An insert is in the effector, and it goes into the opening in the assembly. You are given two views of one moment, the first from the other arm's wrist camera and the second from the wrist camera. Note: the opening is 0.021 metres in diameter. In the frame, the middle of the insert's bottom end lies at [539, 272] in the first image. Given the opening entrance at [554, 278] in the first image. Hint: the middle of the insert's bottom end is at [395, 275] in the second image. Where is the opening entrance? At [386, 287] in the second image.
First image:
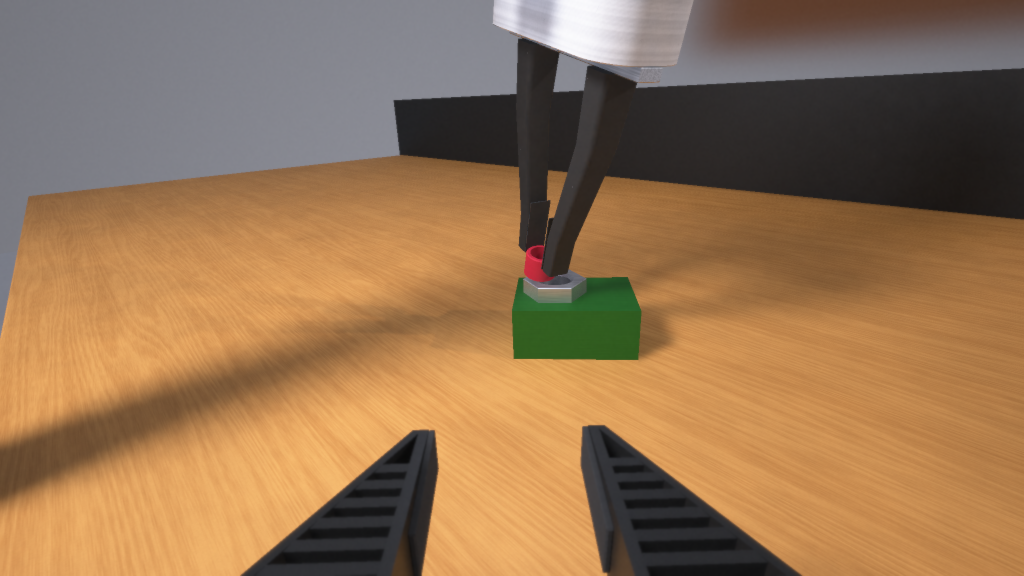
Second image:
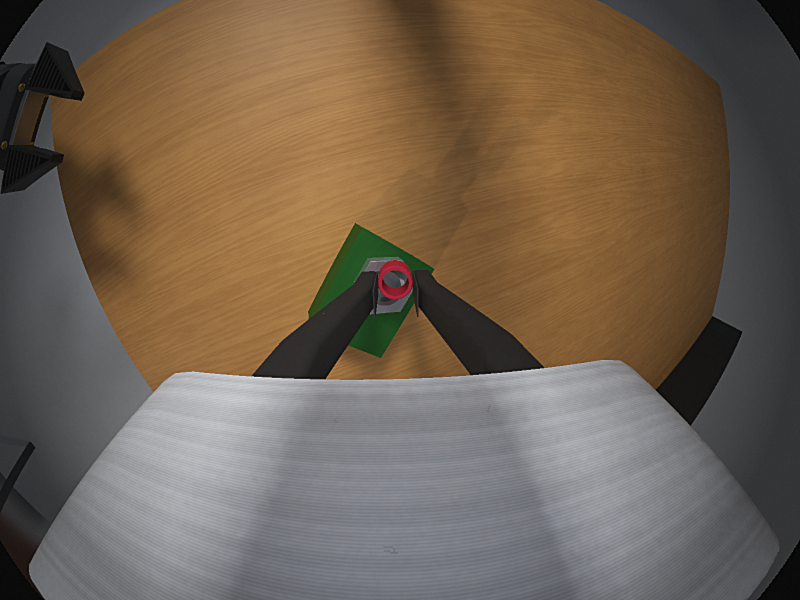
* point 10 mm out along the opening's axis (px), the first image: [554, 263]
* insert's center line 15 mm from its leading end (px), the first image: [542, 253]
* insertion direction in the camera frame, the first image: [0.03, 0.93, 0.36]
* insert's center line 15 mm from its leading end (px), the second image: [395, 283]
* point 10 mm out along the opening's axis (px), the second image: [390, 292]
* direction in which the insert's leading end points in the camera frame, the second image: [-0.02, -0.36, 0.93]
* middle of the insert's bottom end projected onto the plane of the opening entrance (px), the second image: [393, 274]
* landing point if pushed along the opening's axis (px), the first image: [539, 278]

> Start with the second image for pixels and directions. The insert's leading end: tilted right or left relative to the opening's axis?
right

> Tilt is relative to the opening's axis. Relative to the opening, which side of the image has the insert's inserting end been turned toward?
Right

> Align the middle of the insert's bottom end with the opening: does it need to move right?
no

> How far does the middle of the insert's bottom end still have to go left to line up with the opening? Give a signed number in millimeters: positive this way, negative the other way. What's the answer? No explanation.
4.8

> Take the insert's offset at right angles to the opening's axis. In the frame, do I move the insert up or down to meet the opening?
down
